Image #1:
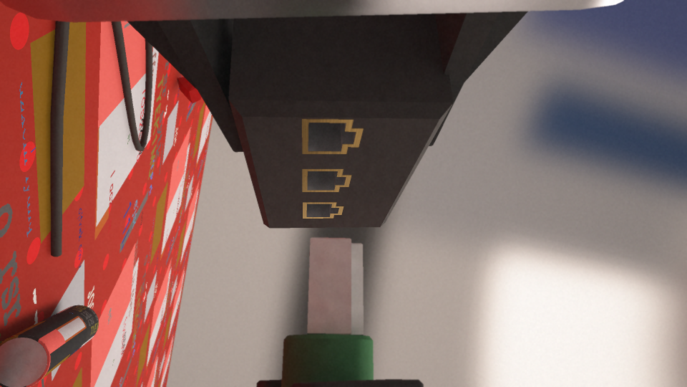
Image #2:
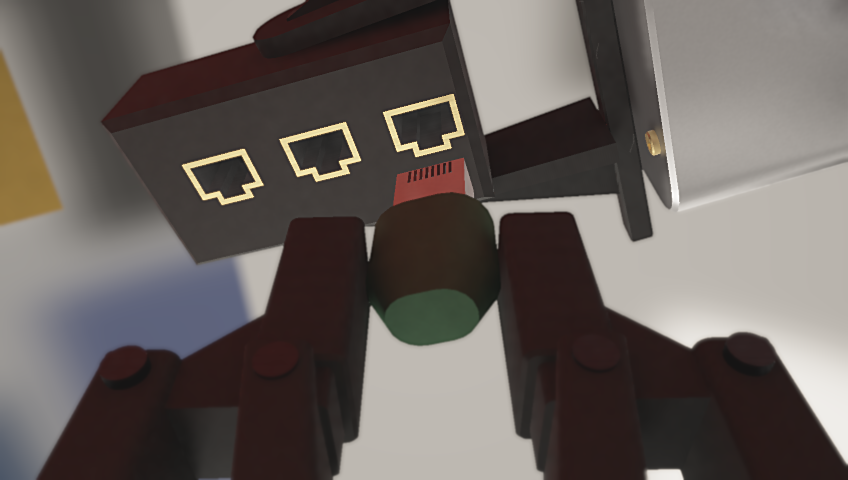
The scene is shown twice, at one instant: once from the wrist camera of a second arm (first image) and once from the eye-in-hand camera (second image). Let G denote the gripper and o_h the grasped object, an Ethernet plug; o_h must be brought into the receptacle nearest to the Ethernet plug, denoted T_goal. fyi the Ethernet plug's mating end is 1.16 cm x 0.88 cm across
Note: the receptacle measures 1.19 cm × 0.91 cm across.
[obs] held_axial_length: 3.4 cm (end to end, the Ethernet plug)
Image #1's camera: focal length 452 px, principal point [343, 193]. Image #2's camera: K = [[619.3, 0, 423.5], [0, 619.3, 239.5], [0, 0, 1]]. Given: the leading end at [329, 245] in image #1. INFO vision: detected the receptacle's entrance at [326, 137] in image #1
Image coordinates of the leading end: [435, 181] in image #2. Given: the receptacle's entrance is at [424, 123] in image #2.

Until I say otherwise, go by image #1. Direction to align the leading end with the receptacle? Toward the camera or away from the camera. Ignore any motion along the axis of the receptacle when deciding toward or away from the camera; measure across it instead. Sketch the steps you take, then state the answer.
Image #1: leading end at [329, 245], receptacle at [326, 137]
Image #2: leading end at [435, 181], receptacle at [424, 123]
Let g be the gap along the axis, d the offset away from image #1's camera, and s the offset to the right in image #1
s ≈ 0.2 mm
In image #1 it looks 18.5 mm out along the axis: 0.88 g + 0.47 d = 18.5
In image #2 it looks 1.9 mm across the axis (right is positive): -0.94 d + 0.33 s = 1.9
Solving: g = 22.1 mm, d = -2.0 mm
Answer: Away
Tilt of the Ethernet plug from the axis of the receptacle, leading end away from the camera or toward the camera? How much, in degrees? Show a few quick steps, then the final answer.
If it were straight, the Ethernet plug would be seen about 76° from end-on
It's seen about 77° from end-on
Its back end leans 77 - 76 = 1° away from the camera, so its leading end points toward the camera
Answer: Toward, 1°
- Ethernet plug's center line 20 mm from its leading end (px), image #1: [327, 370]
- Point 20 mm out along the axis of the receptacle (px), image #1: [328, 237]
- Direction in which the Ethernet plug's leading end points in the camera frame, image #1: [0.01, -0.94, 0.34]
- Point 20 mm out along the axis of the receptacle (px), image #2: [424, 178]
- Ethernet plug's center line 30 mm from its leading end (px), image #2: [432, 299]
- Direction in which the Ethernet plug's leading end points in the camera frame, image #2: [0.03, -0.59, 0.81]
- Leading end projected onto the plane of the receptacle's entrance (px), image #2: [434, 121]
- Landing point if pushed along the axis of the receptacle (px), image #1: [326, 132]
